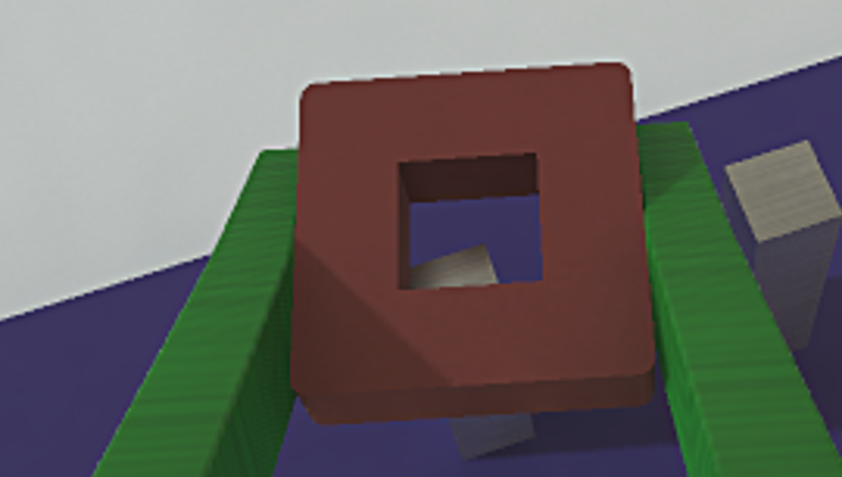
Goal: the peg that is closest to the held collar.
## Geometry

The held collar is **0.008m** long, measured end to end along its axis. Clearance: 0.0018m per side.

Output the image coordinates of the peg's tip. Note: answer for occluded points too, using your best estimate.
[454, 296]
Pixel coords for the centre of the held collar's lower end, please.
[477, 259]
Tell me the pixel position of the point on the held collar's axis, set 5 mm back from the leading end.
[471, 233]
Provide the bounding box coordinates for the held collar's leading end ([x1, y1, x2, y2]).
[309, 106, 656, 427]
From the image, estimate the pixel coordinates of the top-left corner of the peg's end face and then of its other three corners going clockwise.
[397, 270], [484, 243], [511, 322], [422, 351]
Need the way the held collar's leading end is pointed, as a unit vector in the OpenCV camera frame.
[0.06, 0.45, 0.89]
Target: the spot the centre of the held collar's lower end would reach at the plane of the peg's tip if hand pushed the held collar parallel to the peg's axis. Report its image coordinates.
[481, 275]
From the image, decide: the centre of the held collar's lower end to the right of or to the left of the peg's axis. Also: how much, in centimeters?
Right, 0.27 cm
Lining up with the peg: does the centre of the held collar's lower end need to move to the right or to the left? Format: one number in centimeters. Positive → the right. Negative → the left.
-0.27
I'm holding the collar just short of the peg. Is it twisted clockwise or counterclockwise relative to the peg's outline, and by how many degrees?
Clockwise, 16 degrees.
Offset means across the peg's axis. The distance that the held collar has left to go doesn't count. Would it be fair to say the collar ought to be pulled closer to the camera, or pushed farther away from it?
pulled
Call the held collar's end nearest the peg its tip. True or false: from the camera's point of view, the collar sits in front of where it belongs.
False
